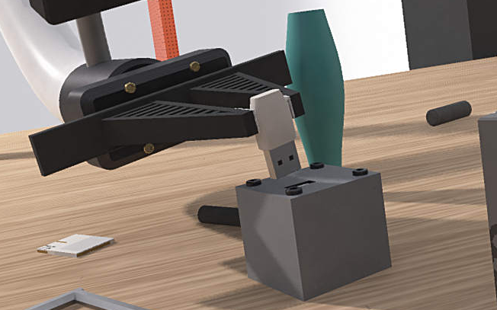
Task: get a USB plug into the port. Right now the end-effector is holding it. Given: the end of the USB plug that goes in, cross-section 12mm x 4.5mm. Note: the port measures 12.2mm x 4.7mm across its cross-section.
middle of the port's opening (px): (300, 184)
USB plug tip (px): (286, 173)
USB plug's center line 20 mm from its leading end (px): (273, 124)
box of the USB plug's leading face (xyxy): [270, 167, 301, 180]
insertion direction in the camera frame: [0.13, 0.99, 0.10]
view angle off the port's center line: 77°
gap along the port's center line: 5.1 mm
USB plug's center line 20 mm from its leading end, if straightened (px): (279, 121)
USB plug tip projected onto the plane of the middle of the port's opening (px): (287, 186)
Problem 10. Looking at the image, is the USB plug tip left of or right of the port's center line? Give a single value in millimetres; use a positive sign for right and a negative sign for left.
-4.7
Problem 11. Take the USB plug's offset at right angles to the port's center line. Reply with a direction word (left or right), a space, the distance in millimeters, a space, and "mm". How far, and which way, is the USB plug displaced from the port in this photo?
left 4.7 mm
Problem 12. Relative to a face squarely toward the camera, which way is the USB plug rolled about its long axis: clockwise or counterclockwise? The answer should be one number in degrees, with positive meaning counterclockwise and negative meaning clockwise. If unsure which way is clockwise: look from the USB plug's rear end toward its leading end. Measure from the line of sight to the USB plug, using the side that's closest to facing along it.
30
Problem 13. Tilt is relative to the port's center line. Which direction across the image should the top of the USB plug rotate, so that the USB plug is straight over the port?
Right
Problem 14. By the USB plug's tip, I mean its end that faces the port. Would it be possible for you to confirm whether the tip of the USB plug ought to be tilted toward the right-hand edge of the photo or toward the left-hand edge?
It ought to be tilted toward the left-hand edge.
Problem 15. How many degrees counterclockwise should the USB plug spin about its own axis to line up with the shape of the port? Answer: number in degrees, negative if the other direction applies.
0
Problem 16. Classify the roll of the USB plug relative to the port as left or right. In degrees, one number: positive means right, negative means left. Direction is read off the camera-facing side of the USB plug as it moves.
0
